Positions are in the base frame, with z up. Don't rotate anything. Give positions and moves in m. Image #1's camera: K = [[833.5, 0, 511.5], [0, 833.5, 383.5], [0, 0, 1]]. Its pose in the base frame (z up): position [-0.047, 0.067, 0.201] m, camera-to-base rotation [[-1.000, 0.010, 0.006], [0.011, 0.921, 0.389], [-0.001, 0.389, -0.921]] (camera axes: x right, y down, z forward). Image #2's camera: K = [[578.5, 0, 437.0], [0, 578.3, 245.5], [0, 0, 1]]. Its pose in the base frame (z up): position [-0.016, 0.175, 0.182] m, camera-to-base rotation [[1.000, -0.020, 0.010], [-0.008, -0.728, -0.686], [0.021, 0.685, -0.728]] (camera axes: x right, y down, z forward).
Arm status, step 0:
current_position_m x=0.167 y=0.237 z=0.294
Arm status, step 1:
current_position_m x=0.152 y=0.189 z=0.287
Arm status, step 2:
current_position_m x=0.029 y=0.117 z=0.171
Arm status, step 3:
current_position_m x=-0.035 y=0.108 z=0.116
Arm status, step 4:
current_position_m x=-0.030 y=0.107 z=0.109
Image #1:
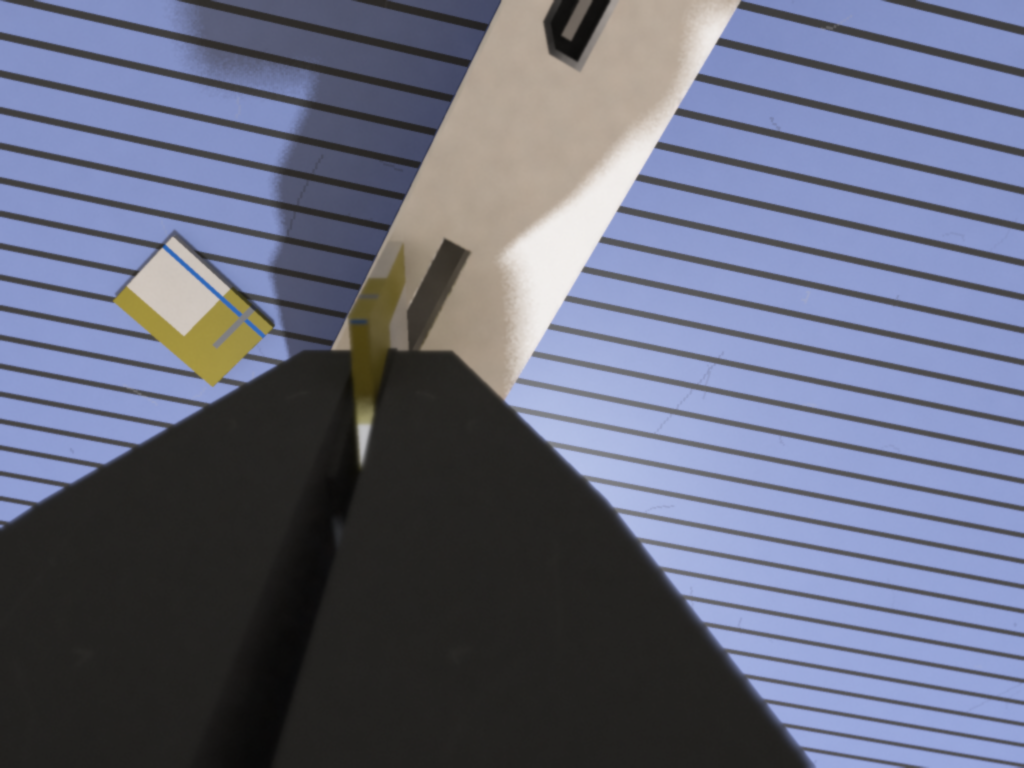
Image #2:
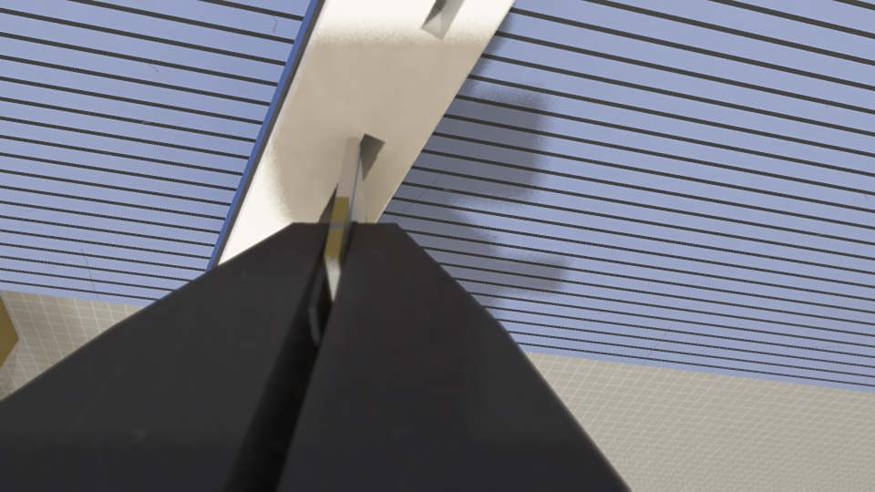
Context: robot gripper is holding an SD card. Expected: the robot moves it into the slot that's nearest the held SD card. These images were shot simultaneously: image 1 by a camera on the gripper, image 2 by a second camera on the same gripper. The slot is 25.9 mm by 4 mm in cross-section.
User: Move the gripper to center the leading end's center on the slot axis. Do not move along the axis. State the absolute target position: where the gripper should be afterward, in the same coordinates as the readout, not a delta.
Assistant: x=-0.032 y=0.107 z=0.109
